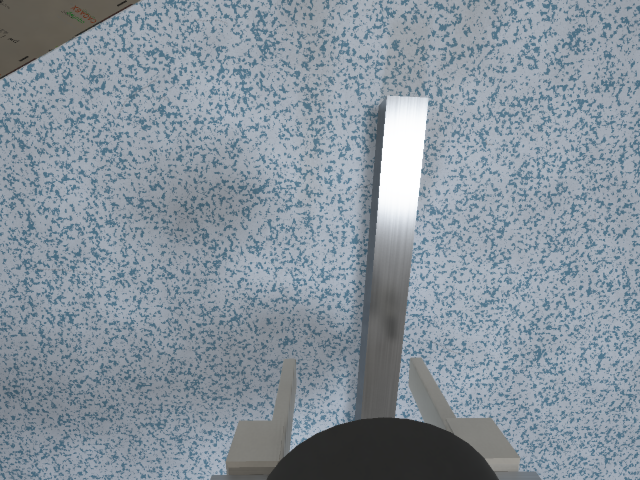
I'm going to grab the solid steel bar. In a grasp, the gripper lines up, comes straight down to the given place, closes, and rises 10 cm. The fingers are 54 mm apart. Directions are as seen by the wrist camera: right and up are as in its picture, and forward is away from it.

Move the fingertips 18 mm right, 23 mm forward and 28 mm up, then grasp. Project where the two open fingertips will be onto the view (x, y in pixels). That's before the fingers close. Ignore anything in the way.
[332, 305] and [430, 304]

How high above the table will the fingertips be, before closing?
15 mm

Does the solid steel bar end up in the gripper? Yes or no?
Yes

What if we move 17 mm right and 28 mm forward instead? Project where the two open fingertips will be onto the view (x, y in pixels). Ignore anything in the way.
[329, 351] and [424, 350]

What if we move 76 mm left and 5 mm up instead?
[136, 363] and [249, 362]

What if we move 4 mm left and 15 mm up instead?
[287, 340] and [400, 339]

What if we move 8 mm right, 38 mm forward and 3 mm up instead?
[313, 340] and [402, 339]

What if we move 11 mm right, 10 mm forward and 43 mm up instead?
[319, 280] and [424, 279]

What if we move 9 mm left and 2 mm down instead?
[278, 376] and [390, 375]

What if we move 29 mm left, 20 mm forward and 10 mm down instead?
[245, 375] and [345, 374]
